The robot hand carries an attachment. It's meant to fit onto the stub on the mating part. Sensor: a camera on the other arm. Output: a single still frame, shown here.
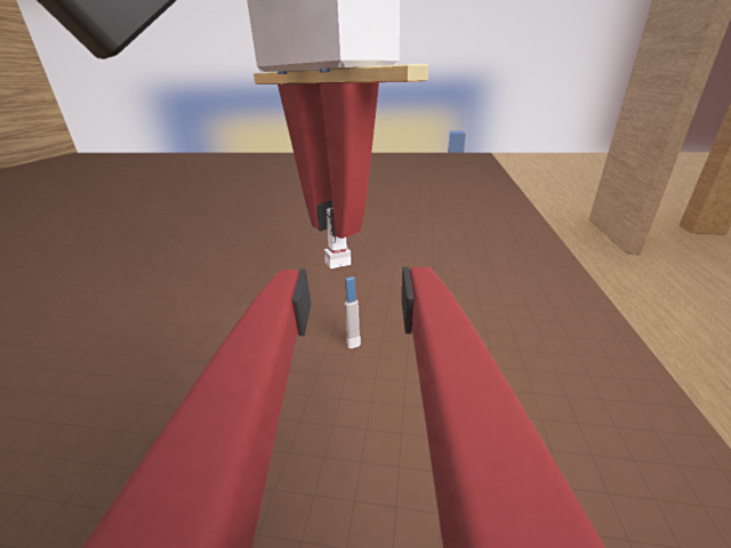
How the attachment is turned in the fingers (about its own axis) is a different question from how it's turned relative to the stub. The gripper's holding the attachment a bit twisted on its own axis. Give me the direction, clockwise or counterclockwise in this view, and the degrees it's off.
Clockwise, 19°
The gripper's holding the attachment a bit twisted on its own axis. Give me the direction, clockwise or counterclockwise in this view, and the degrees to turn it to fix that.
Counterclockwise, 19°
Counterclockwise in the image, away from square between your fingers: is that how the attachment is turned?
No
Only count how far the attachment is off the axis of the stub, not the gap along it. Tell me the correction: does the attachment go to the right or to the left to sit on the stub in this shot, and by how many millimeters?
To the right, 7.0 millimeters
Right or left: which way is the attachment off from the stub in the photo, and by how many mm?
Left, 7.0 mm
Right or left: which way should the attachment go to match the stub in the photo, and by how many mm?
Right, 7.0 mm
